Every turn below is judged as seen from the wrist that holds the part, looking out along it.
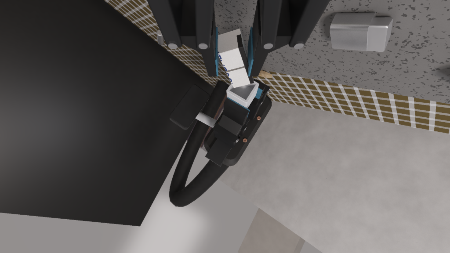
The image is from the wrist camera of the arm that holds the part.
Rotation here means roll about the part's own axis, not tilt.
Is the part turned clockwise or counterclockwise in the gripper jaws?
Counterclockwise
